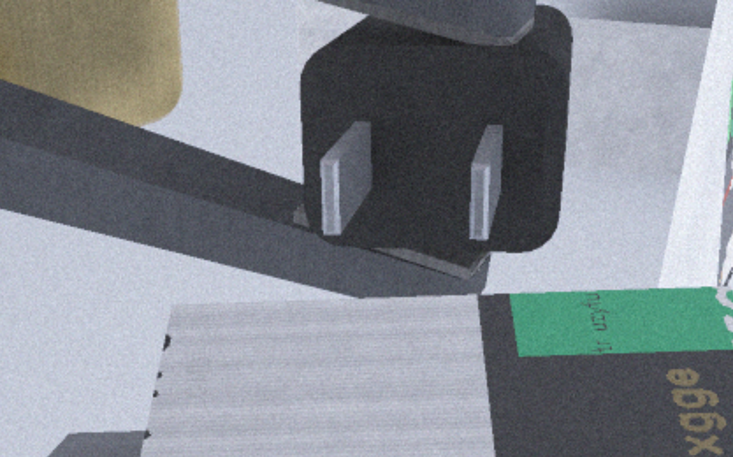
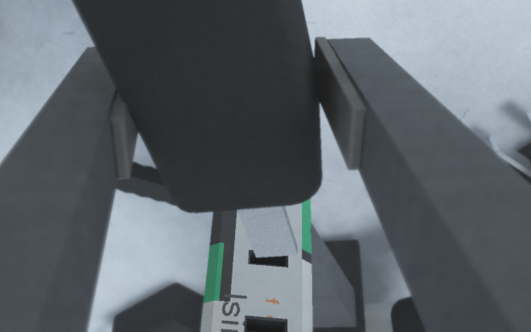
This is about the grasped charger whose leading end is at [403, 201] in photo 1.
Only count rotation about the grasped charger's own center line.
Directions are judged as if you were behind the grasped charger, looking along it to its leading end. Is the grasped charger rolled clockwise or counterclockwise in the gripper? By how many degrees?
8° clockwise
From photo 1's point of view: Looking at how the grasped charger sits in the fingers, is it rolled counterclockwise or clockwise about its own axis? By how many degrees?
8° counterclockwise
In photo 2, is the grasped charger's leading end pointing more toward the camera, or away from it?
away
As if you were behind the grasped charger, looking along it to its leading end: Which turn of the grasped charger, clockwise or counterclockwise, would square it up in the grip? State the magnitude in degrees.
8° counterclockwise
